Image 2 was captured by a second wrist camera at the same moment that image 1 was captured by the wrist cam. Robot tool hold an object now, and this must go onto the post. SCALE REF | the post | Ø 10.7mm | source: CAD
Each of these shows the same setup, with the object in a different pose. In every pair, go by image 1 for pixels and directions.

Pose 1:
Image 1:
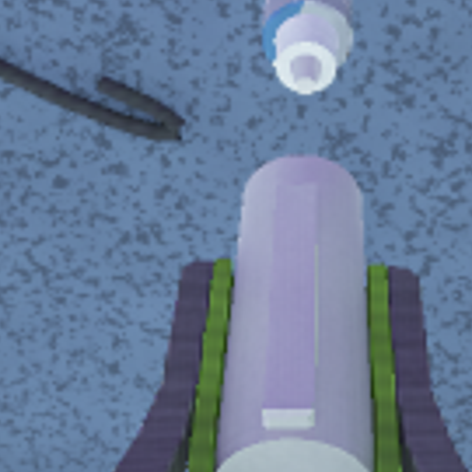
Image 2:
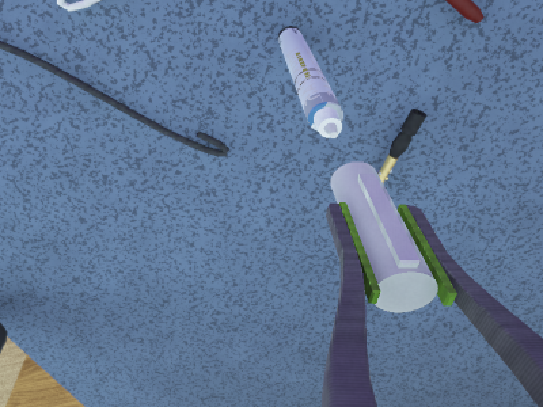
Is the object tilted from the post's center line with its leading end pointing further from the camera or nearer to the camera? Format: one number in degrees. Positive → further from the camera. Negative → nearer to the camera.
0

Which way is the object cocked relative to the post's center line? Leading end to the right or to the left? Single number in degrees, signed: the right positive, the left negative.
0

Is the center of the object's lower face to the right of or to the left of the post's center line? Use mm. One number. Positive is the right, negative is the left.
0.0

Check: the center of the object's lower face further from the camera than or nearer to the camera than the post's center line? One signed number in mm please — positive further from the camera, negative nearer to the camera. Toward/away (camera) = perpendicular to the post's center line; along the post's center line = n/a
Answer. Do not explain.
0.0

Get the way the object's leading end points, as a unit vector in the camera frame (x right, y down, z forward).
[0.02, -0.49, 0.87]

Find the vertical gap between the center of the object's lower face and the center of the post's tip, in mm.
27.0

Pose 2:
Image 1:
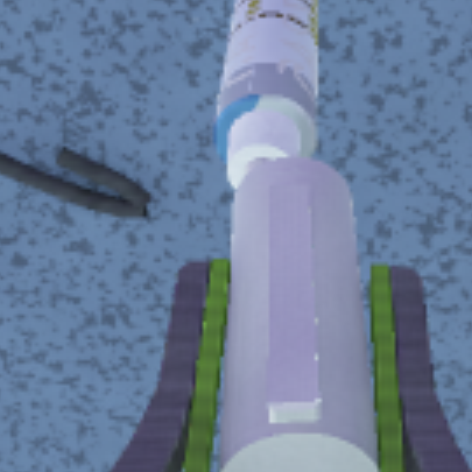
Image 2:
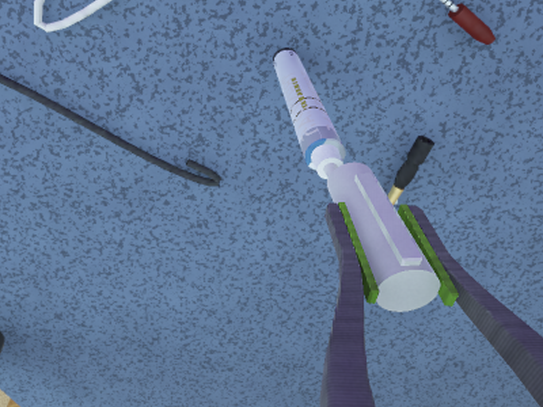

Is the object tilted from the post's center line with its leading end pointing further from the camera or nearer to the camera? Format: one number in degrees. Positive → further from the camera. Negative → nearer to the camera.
0

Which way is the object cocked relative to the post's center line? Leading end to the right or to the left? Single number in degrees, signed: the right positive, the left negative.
-2

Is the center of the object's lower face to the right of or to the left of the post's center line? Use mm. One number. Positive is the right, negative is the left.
4.5

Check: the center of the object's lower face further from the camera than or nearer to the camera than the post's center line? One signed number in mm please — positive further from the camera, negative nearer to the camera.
-1.0

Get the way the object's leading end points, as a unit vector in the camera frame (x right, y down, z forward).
[-0.02, -0.47, 0.88]

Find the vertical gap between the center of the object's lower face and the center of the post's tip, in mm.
2.1

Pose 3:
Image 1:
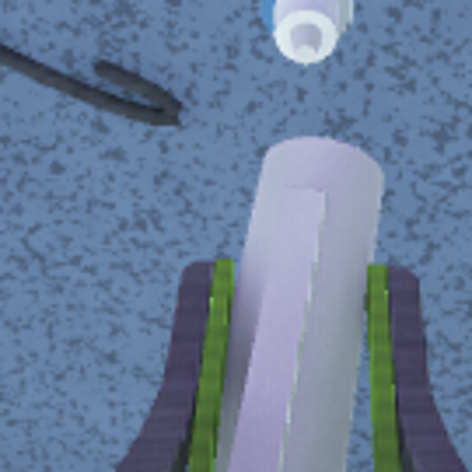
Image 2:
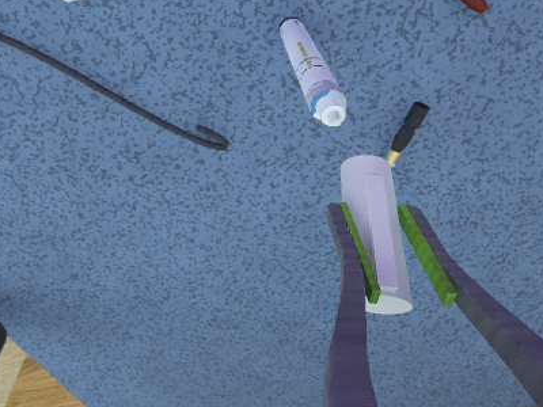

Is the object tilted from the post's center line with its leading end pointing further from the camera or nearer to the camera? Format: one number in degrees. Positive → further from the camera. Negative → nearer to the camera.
-19

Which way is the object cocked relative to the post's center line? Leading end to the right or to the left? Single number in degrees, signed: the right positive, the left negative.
8

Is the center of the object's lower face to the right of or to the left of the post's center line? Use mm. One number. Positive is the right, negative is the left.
2.8

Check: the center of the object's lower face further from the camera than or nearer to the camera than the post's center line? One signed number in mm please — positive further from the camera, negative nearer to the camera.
1.0

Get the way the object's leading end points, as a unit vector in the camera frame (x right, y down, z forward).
[0.17, -0.74, 0.65]

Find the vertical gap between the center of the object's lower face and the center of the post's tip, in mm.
26.4

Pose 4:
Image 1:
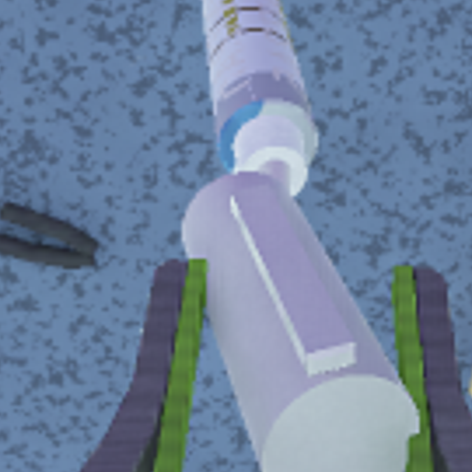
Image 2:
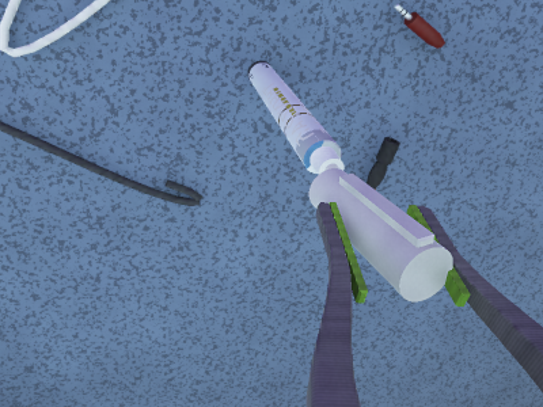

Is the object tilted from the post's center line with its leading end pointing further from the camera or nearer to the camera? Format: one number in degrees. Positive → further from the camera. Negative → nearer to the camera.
5

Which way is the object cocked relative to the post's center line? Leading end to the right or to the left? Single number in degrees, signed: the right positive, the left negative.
-10

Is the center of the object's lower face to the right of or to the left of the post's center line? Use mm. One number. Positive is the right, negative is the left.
-5.7

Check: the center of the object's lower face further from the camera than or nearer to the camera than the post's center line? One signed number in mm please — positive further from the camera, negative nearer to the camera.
-0.9

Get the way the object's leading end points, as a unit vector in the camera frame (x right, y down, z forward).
[-0.28, -0.29, 0.91]

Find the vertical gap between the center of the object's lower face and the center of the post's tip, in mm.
6.0

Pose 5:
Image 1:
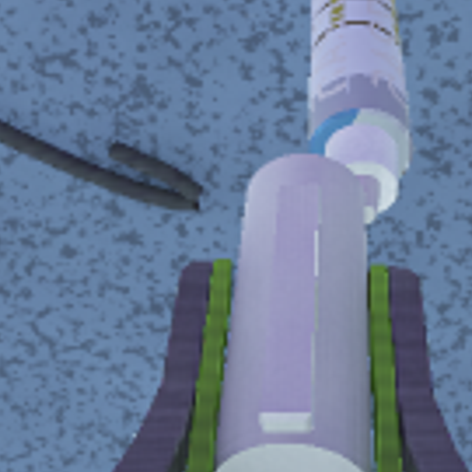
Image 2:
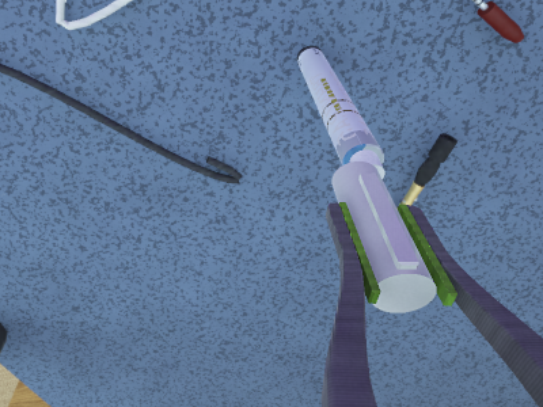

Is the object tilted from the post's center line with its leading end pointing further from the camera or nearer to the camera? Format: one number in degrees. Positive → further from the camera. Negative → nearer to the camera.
-1

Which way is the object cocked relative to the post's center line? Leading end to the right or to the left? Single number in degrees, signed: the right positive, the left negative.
1

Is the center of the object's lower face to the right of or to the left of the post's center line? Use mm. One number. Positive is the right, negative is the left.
-7.8

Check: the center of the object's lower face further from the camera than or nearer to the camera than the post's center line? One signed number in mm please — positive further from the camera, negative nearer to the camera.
-3.2

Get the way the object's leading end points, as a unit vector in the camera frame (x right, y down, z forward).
[0.04, -0.50, 0.86]

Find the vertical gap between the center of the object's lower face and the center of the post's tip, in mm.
0.4

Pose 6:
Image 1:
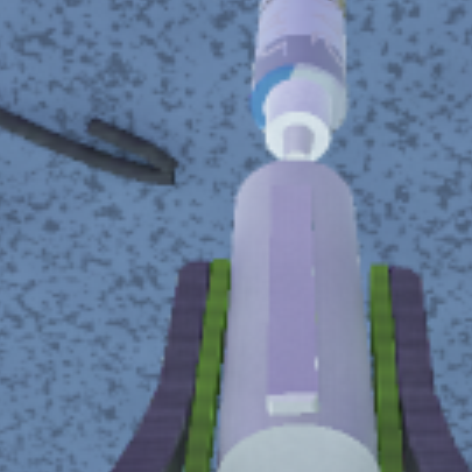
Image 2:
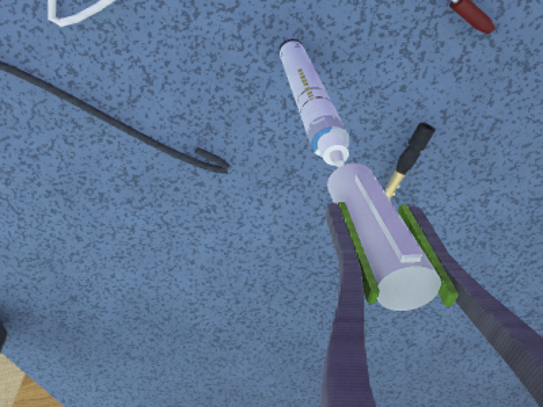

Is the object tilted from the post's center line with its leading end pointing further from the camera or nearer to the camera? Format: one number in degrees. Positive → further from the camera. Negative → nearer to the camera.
3

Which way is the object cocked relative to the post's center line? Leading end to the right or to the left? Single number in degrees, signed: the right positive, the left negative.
-2

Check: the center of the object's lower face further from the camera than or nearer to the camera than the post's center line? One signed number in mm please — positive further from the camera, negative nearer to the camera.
-1.9

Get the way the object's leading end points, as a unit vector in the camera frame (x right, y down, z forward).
[-0.01, -0.44, 0.90]

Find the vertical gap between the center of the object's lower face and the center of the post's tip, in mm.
12.4
